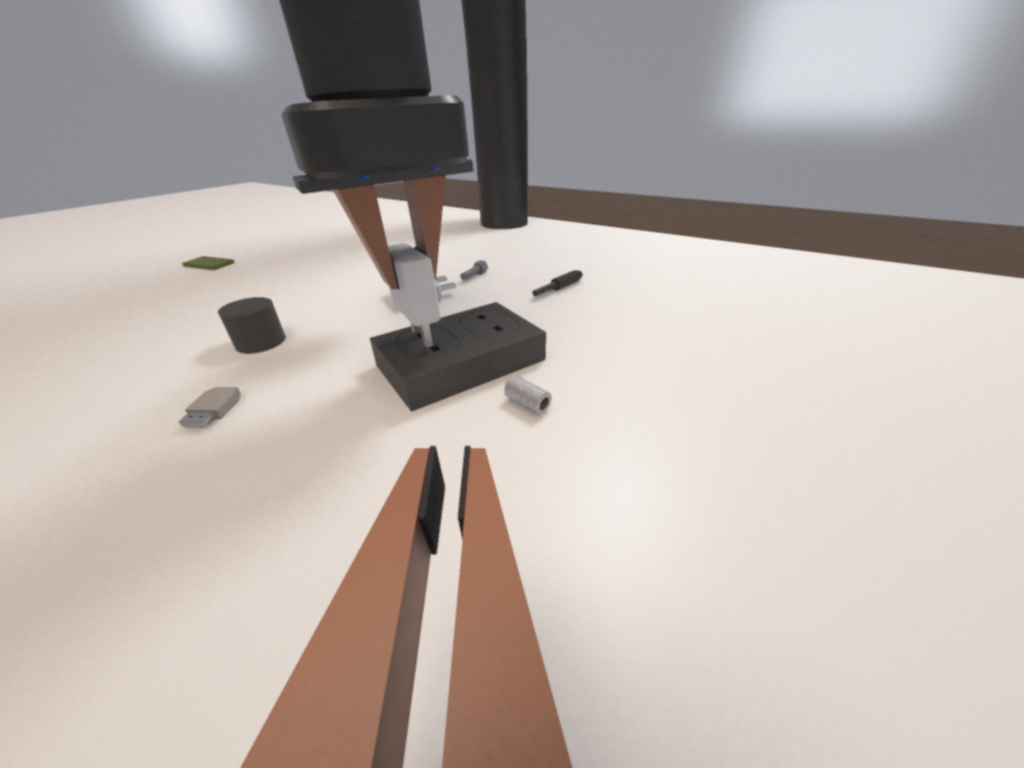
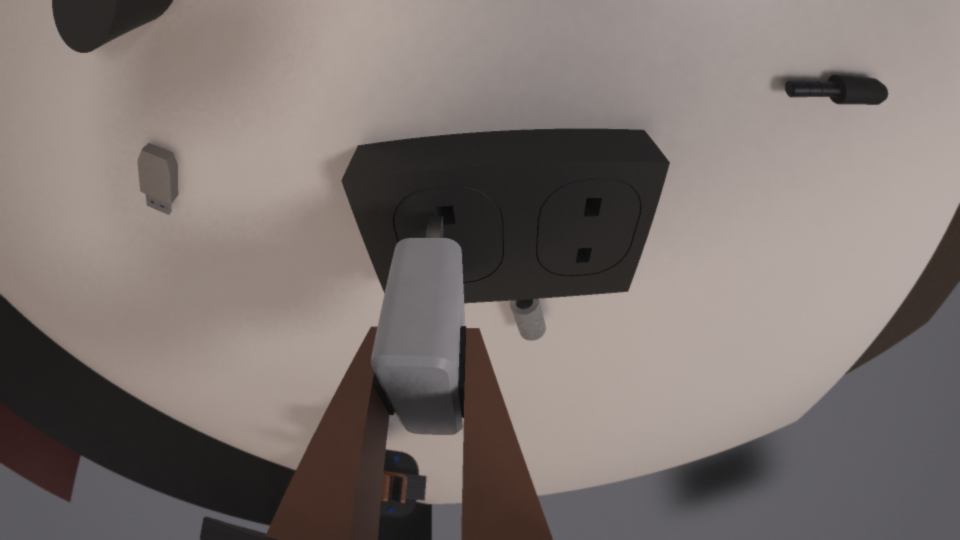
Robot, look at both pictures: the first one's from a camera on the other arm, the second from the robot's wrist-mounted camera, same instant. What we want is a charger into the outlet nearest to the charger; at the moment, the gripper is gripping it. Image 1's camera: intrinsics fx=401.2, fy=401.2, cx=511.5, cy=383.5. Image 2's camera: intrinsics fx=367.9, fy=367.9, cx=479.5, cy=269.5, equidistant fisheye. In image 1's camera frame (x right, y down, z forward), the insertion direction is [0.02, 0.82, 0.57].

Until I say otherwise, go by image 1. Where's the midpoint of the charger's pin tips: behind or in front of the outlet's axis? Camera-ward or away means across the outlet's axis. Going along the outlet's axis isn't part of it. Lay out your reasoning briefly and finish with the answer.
Image 1: tip at (422, 338), outlet at (428, 341)
Image 2: tip at (439, 249), outlet at (450, 240)
Let g be the gap along the axis, d the offset away from image 1's camera, and s the offset to the right in image 1
s ≈ -3.3 mm
In image 1 it looks 2.4 mm out along the axis: 0.88 g + 0.47 d = 2.4
In image 2 it looks 3.0 mm out along the axis: 0.69 g - 0.71 d + 0.14 s = 3.0
Solving: g = 3.5 mm, d = -1.5 mm
Final answer: in front
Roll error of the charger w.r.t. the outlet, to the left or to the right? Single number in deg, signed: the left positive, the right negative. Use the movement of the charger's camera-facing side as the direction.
+4
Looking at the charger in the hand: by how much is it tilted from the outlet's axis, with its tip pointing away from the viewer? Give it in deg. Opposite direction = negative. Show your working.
Tip at (422, 338)
50 mm back along its center line: (406, 259)
If it were straight, that would be at (409, 260)
The difference has a component of 0.7 px away from the viewer
At about 0.54 px/mm, that's 0.7 / 0.54 = 1.3 mm
Its tail end leans asin(1.3 / 50) = 1° that way, so its tip points toward the viewer
Final answer: -1
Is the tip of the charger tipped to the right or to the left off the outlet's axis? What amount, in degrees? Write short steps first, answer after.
Tip at (422, 338)
50 mm back along its center line: (406, 259)
If it were straight, that would be at (409, 260)
The difference has a component of 3.2 px to the left
At about 1.81 px/mm, that's 3.2 / 1.81 = 1.8 mm
Its tail end leans asin(1.8 / 50) = 2° that way, so its tip points to the right
Final answer: right, 2°
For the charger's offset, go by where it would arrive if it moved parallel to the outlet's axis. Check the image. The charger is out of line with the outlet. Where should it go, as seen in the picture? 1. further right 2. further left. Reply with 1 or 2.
1
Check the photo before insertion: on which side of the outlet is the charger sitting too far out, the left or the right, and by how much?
The left, 3.3 mm
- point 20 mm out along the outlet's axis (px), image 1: (423, 313)
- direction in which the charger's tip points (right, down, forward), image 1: [0.06, 0.83, 0.56]
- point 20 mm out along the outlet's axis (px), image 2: (448, 287)
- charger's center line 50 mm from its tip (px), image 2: (424, 391)
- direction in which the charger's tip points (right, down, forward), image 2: [0.00, -0.72, 0.69]
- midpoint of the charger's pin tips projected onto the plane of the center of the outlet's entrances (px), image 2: (439, 242)
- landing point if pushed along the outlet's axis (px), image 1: (423, 343)
